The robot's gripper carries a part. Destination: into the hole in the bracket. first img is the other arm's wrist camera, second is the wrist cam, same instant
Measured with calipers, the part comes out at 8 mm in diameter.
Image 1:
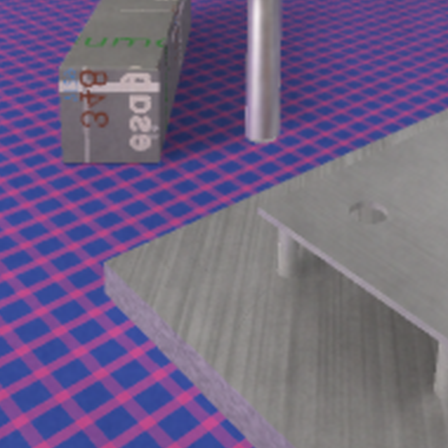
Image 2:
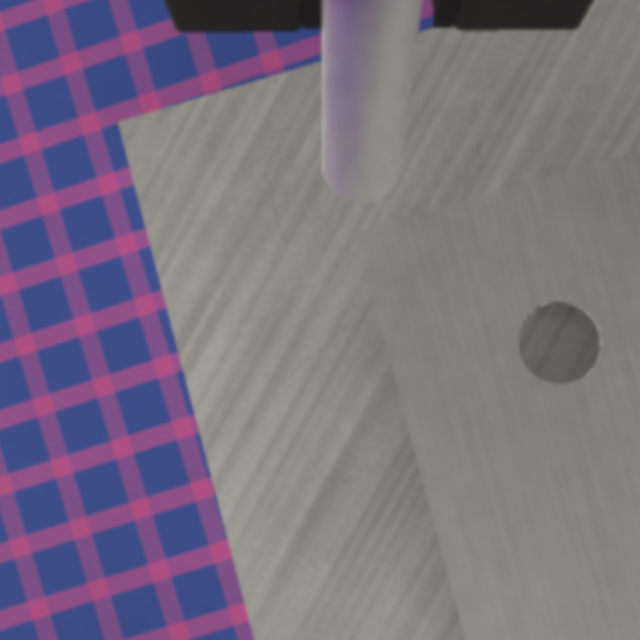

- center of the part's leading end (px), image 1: (261, 139)
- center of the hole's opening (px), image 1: (369, 212)
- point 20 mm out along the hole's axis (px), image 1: (375, 138)
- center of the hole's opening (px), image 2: (560, 342)
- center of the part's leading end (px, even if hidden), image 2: (360, 170)
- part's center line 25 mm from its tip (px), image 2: (369, 34)
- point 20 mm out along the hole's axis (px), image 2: (579, 318)
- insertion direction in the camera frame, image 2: [0.09, 0.02, 1.00]
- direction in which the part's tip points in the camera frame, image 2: [0.00, 0.23, 0.97]
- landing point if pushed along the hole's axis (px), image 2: (369, 206)
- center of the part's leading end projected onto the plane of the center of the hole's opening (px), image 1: (259, 199)
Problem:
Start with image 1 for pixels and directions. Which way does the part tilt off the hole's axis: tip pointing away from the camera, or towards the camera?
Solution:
towards
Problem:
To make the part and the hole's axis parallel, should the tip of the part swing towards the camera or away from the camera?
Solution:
away
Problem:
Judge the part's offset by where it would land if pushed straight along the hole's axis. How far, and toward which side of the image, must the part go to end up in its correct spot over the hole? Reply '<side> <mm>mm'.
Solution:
right 26.8mm
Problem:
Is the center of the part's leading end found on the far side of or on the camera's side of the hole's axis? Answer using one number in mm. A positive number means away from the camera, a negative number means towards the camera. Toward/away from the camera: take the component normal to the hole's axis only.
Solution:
3.2
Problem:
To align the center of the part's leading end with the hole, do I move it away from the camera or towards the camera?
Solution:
towards
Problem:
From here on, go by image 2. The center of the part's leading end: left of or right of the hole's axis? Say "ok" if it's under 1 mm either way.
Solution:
left
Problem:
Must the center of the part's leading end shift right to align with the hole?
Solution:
yes
